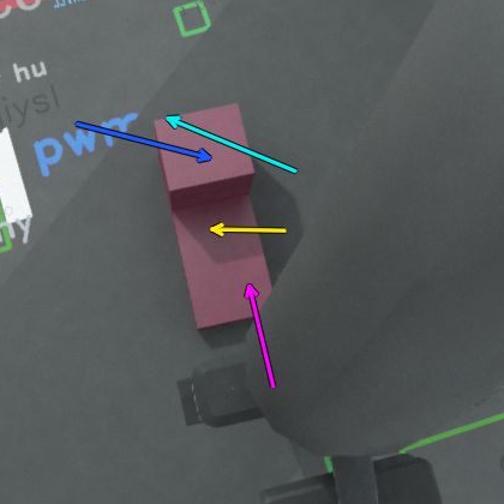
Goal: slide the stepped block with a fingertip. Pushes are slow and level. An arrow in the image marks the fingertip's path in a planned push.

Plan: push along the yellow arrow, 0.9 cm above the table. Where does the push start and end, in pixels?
From (284, 230) to (212, 229)

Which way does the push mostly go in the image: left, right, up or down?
left

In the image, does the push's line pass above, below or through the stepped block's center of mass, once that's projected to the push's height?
Below it

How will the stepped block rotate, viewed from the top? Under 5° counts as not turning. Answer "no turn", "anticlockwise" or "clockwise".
clockwise
